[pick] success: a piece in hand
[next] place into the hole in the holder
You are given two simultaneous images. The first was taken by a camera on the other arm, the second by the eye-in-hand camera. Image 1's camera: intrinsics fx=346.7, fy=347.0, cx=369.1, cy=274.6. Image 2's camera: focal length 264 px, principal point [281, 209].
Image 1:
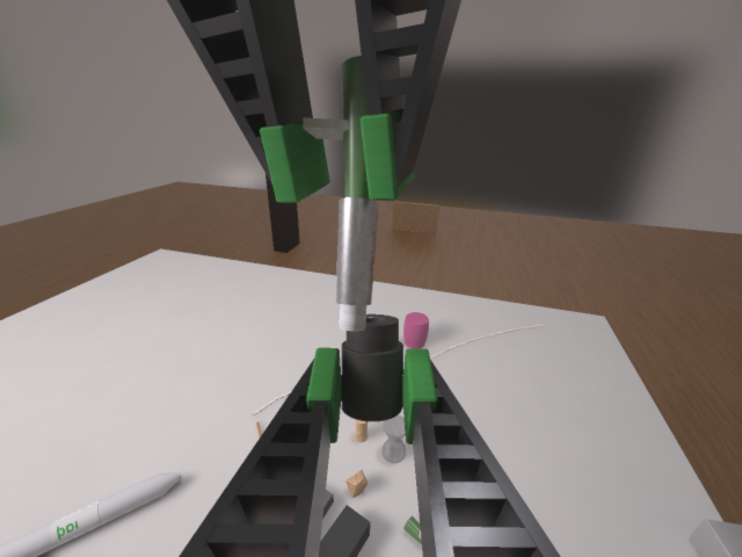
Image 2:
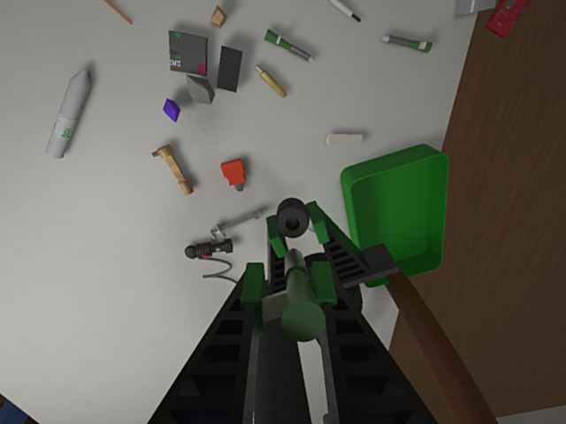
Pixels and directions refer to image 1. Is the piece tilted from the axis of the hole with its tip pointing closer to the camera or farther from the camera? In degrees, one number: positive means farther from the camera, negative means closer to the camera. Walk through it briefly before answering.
If it were straight, the piece would be seen about 76° from end-on
It's seen about 80° from end-on
Its rear end leans 80 - 76 = 4° farther from the camera, so its tip points closer to the camera
So: -4
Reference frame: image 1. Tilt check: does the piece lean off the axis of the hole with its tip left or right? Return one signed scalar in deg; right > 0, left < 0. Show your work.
Tip at [352, 328]
50 mm back along its center line: [362, 131]
If it were straight, that would be at [352, 126]
The difference has a component of 9.9 px right
At about 4.04 px/mm, that's 9.9 / 4.04 = 2.5 mm
Its rear end leans asin(2.5 / 50) = 3° that way, so its tip points left
So: -3
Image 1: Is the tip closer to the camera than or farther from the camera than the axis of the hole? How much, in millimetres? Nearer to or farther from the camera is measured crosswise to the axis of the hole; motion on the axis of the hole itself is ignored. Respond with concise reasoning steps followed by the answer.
Image 1: tip at [352, 328], hole at [372, 319]
Image 2: tip at [293, 254], hole at [292, 223]
Let g be the gap along the axis, d the offset away from image 1's camera, and s the offset to the right in image 1
s ≈ -5.6 mm
In image 1 it looks -2.4 mm out along the axis: 0.98 g + 0.22 d + 0.01 s = -2.4
In image 2 it looks 16.0 mm out along the axis: 0.26 g - 0.93 d - 0.28 s = 16.0
Solving: g = 1.0 mm, d = -15.2 mm
So: 15.2 mm closer
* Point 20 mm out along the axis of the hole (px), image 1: [373, 252]
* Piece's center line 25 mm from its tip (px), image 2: [295, 271]
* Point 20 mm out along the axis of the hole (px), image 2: [293, 235]
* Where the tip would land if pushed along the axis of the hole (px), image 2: [293, 253]
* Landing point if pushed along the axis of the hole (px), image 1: [352, 332]
